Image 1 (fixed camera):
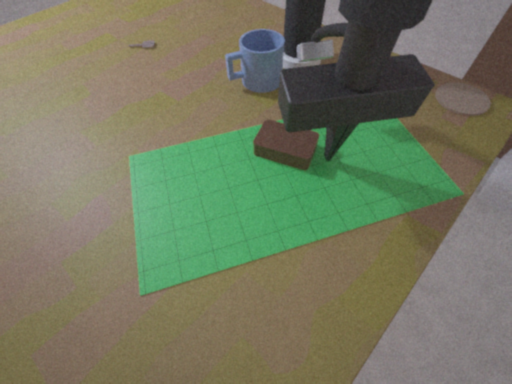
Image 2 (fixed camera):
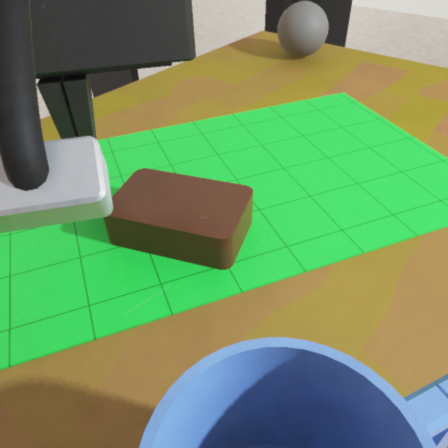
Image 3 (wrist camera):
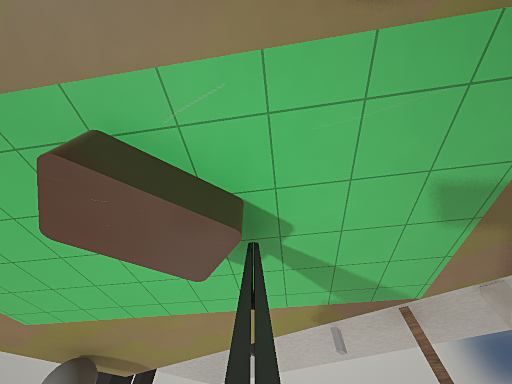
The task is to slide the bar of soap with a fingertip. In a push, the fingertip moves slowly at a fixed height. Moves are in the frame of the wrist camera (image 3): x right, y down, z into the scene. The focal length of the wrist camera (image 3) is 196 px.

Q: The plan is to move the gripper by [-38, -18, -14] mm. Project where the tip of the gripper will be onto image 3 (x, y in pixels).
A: [192, 223]

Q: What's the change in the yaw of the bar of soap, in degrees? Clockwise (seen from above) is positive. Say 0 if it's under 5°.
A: 0

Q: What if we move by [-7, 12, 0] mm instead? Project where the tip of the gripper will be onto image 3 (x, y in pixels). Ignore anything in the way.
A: [243, 263]
